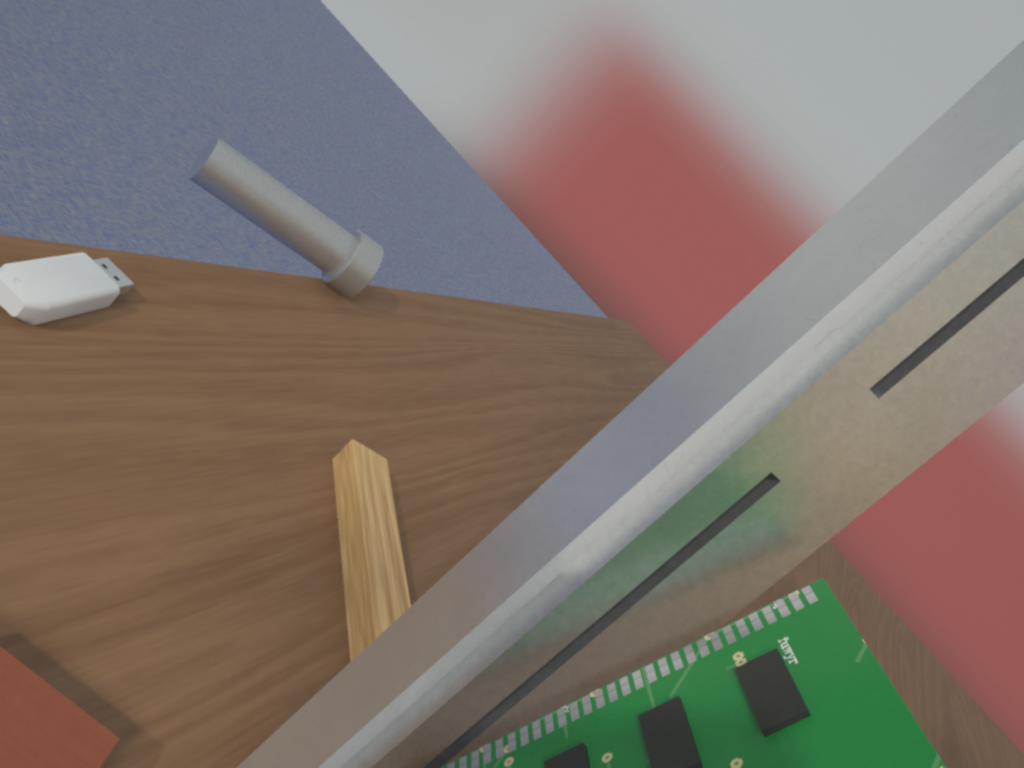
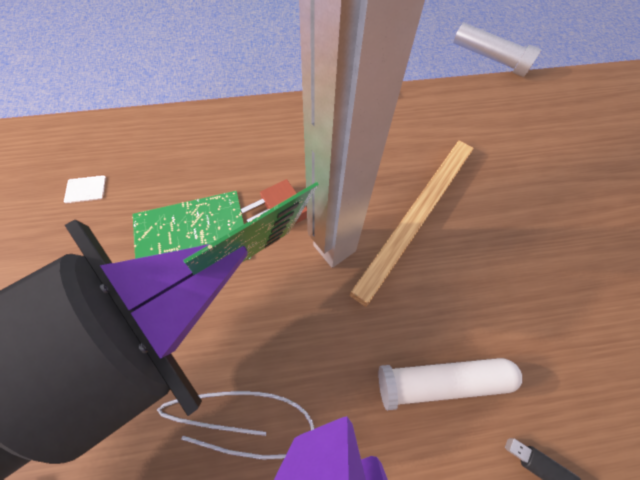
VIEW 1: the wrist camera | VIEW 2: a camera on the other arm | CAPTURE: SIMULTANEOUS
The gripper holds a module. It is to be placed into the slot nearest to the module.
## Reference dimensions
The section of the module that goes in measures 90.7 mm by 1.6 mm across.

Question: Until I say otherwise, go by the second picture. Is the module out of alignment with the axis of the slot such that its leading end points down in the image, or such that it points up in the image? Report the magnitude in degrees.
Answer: down, 1 deg
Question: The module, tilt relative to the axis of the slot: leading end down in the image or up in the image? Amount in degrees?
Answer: down, 1 deg
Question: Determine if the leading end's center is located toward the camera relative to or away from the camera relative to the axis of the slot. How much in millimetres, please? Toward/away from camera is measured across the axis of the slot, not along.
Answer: away, 2.3 mm
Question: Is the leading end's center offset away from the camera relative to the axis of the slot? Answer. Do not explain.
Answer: yes
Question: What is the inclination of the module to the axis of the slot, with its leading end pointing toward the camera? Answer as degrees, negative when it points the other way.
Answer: -3
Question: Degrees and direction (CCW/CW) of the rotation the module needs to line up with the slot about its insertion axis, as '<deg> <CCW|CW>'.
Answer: 17 CCW
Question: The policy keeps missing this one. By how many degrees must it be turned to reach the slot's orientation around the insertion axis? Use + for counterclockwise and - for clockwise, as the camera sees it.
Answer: 17°
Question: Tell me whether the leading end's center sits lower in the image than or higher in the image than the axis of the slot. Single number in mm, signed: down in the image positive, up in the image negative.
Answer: 1.0
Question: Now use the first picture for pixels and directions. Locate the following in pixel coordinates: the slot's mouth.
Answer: (545, 671)
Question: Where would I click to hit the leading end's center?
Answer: (534, 725)
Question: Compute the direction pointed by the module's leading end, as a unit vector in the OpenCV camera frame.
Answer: [-0.04, -0.35, 0.94]
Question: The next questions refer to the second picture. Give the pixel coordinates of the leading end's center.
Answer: (300, 212)
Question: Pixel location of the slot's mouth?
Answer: (313, 202)
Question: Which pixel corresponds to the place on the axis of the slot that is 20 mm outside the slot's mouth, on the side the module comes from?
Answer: (285, 219)
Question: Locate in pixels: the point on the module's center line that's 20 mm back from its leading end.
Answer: (272, 229)
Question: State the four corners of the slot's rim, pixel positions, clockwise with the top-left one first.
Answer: (311, 152), (314, 155), (314, 236), (312, 233)
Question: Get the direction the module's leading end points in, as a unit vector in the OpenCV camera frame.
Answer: [0.79, -0.52, 0.33]
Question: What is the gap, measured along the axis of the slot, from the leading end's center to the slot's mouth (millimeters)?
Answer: 9.5 mm
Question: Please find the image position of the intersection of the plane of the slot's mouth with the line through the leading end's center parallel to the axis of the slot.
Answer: (313, 204)
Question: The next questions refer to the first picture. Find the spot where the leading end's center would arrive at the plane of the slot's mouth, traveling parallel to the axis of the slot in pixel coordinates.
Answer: (533, 680)
